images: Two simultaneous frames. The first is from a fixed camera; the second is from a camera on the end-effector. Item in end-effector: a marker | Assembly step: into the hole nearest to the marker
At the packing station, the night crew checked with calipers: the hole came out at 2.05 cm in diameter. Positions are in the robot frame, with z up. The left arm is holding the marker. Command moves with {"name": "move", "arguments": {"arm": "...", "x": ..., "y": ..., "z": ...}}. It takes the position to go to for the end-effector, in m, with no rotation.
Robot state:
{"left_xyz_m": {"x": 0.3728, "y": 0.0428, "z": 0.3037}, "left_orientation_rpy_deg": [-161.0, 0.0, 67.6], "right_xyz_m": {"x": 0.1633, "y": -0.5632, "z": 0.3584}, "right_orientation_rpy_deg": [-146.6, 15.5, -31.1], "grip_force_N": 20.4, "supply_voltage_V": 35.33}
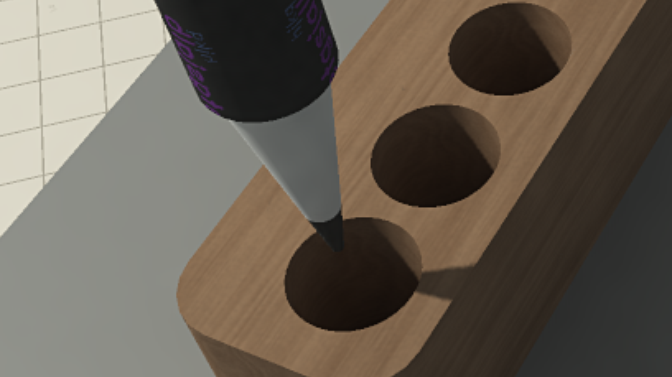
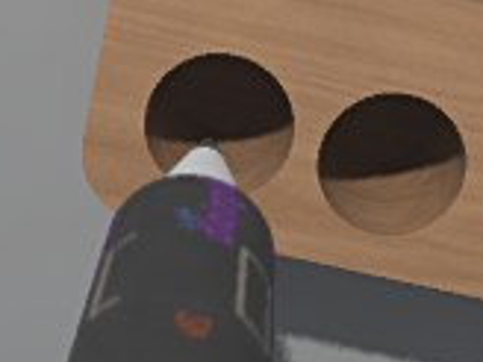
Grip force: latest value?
20.4 N
